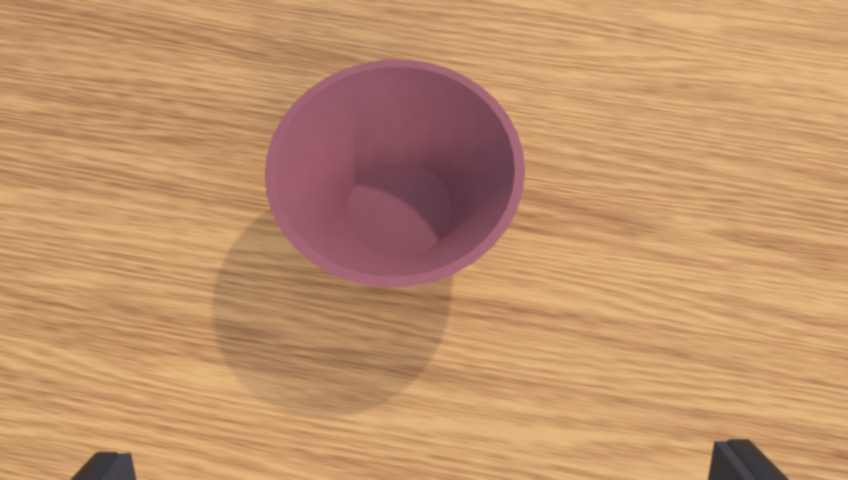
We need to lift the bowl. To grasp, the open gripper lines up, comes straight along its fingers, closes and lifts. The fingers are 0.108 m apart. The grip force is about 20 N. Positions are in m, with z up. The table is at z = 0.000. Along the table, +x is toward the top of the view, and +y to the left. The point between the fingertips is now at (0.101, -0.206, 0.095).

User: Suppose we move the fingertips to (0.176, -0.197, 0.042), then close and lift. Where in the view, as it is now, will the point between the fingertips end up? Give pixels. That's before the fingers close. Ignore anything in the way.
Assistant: (396, 220)

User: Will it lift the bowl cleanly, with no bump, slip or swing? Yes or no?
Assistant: No

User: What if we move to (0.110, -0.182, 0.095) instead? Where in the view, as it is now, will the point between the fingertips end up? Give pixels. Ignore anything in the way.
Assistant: (302, 418)

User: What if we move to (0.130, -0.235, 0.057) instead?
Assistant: (529, 353)

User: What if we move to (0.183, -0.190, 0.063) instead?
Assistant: (368, 170)
